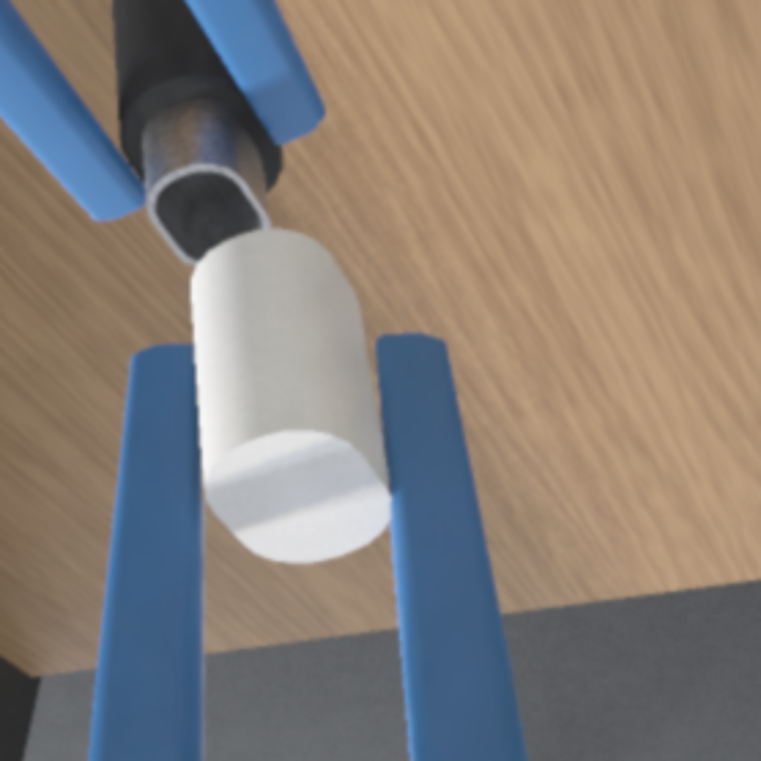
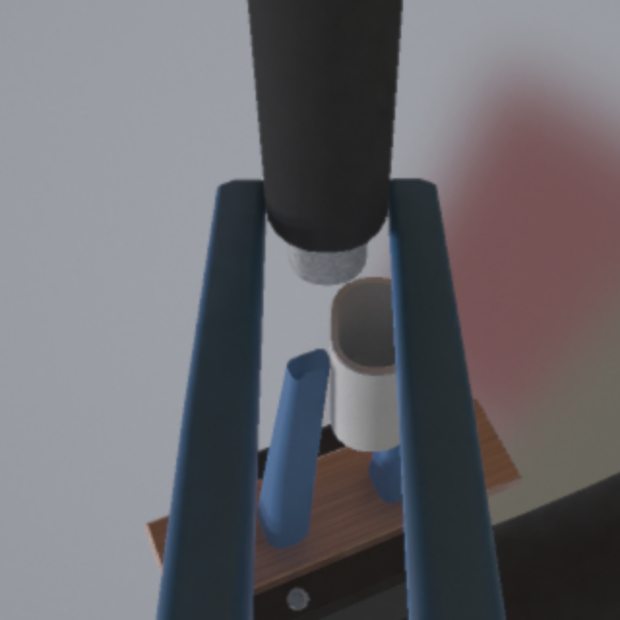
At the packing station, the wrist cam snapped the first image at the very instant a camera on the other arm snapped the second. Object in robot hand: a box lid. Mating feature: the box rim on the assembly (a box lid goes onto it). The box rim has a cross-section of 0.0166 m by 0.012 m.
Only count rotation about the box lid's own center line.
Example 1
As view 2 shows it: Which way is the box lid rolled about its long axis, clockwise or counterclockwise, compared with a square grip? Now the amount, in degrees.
Clockwise, 24.5 degrees

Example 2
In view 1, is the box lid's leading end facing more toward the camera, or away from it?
Away

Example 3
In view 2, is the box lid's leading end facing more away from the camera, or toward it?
Toward

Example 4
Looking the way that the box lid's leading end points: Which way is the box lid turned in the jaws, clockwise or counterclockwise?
Counterclockwise
